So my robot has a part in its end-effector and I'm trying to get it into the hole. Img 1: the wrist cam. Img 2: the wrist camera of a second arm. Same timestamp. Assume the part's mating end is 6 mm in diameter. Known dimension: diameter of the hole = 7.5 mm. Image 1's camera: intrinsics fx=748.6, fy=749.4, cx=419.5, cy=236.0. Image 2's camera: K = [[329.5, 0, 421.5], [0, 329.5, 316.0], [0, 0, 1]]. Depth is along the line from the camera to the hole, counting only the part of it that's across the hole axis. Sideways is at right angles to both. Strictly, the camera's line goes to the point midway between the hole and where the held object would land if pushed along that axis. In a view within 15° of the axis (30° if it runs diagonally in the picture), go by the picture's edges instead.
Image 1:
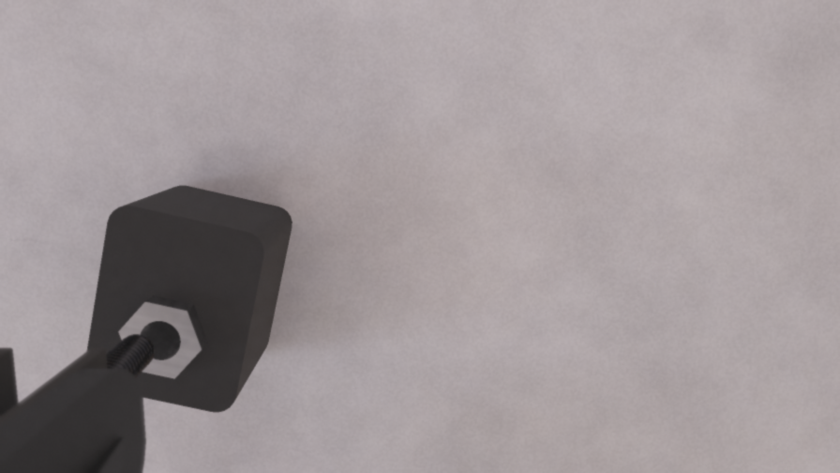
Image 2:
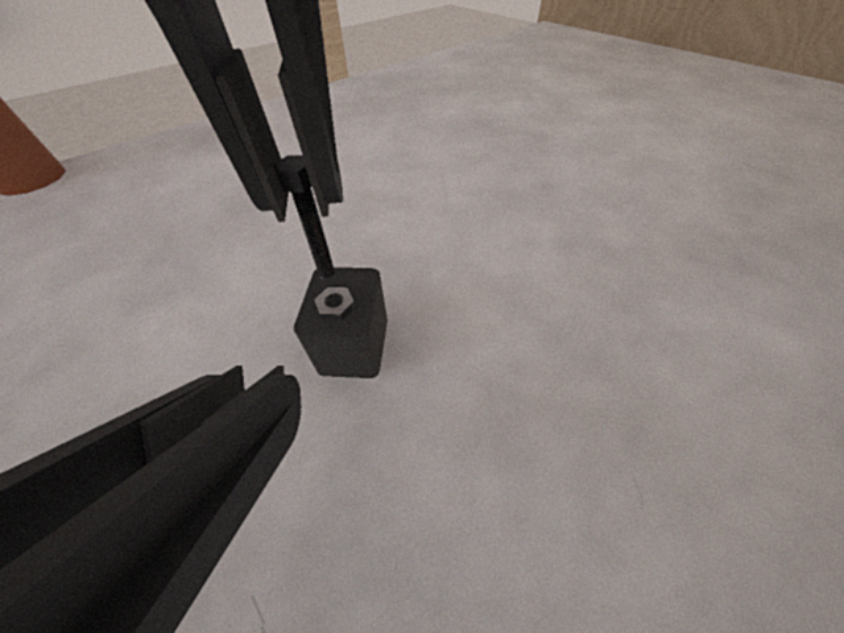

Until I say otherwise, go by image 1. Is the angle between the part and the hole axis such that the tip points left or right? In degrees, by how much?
Left, 1 degree
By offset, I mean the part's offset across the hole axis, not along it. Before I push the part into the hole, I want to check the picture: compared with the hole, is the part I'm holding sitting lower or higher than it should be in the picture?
higher
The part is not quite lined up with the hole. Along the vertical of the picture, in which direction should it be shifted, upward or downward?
Downward
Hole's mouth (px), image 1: (160, 340)
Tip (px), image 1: (137, 350)
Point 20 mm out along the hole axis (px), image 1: (117, 381)
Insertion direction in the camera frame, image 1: [-0.01, -0.18, 0.98]
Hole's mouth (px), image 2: (333, 300)
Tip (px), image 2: (327, 274)
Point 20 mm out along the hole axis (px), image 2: (320, 261)
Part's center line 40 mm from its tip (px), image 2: (293, 164)
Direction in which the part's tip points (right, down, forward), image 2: [0.00, 0.61, 0.79]
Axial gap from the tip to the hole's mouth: 12 mm
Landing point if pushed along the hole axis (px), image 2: (334, 295)
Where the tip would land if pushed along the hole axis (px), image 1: (161, 328)
